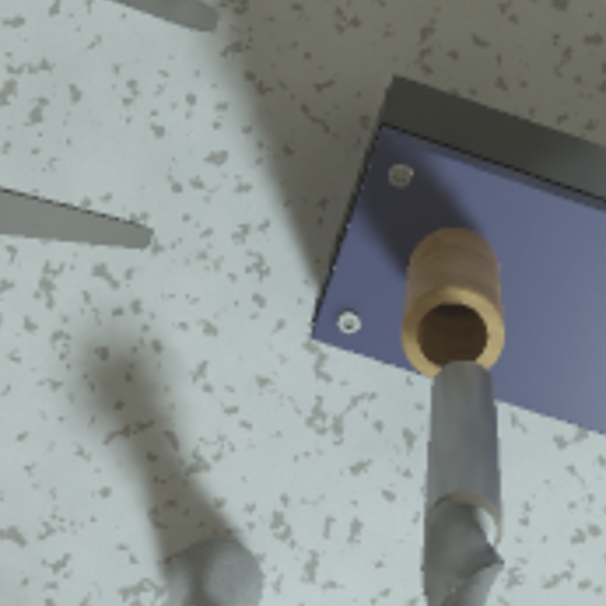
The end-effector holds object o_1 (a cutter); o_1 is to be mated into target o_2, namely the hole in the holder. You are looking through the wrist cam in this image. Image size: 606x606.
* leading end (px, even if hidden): (463, 387)
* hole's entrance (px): (452, 336)
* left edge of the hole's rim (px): (416, 335)
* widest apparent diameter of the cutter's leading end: 51 px
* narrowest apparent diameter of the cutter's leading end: 47 px
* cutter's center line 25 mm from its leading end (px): (463, 467)
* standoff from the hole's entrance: 9.7 mm
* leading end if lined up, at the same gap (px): (451, 360)
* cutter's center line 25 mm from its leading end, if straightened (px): (463, 467)
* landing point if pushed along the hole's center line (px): (463, 361)
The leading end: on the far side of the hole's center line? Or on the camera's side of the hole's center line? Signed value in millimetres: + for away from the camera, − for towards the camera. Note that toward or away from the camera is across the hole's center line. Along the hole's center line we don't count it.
4.1
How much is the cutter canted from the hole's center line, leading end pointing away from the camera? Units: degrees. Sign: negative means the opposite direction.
0
